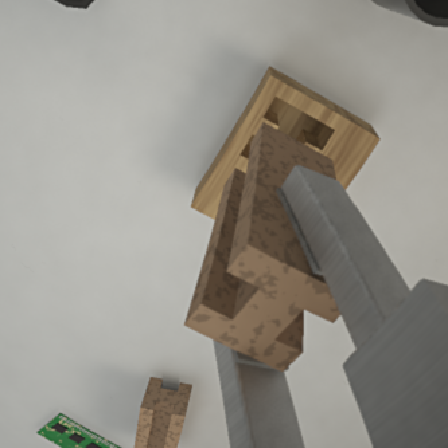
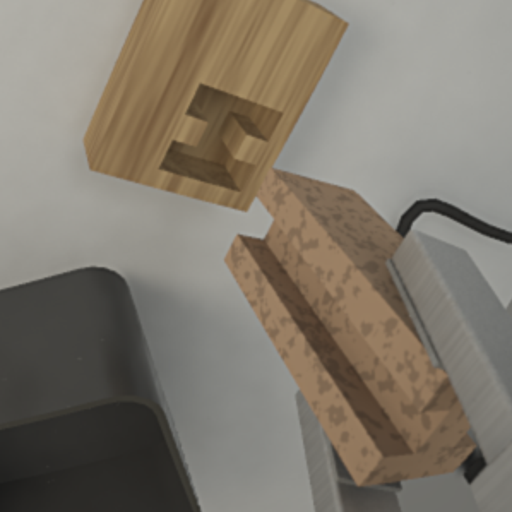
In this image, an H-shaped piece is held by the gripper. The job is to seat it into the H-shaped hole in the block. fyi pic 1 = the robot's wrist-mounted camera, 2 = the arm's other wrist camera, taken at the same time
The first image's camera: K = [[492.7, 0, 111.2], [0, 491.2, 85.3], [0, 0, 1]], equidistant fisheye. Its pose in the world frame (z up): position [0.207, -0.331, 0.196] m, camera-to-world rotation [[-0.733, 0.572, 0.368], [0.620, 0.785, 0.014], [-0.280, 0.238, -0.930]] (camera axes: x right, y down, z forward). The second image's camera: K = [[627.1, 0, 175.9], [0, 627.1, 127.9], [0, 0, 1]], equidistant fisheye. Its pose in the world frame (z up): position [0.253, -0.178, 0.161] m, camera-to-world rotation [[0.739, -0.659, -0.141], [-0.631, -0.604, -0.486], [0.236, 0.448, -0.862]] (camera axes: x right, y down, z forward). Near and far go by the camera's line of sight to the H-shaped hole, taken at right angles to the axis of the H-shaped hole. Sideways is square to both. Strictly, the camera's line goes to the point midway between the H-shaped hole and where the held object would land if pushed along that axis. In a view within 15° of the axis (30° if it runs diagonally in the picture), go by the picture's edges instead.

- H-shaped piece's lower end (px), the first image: (277, 173)
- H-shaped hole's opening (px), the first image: (287, 142)
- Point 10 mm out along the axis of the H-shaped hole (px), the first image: (288, 152)
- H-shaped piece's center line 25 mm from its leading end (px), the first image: (275, 214)
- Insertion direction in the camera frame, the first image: [0.28, -0.24, 0.93]
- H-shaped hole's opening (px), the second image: (221, 140)
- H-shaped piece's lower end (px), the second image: (290, 224)
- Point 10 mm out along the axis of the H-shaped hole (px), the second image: (233, 158)
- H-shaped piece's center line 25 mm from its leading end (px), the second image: (341, 290)
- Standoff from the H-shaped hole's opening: 0.037 m
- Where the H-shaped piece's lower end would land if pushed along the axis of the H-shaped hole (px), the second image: (239, 148)
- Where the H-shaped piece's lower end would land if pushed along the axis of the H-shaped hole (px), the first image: (274, 133)
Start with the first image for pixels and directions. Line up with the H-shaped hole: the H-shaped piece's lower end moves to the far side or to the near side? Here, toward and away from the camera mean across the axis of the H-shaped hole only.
Far side
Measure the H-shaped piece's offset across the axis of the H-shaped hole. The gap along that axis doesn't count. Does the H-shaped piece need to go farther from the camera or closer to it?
Farther from the camera, by 4 mm.
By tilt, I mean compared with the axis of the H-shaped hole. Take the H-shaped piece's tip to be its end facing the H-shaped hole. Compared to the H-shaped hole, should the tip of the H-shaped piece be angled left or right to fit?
Left.
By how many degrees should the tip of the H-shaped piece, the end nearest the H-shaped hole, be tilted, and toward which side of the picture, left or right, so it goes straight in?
3° to the left
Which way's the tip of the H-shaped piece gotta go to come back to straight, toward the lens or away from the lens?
Away
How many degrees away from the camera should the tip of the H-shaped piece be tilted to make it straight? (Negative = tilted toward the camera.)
2°
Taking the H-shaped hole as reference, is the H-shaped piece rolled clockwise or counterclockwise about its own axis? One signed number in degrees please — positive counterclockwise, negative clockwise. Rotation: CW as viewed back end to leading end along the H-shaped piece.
1
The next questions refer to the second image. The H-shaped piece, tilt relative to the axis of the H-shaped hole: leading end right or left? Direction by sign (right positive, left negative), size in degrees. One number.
-3
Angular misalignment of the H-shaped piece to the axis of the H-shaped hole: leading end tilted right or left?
Left
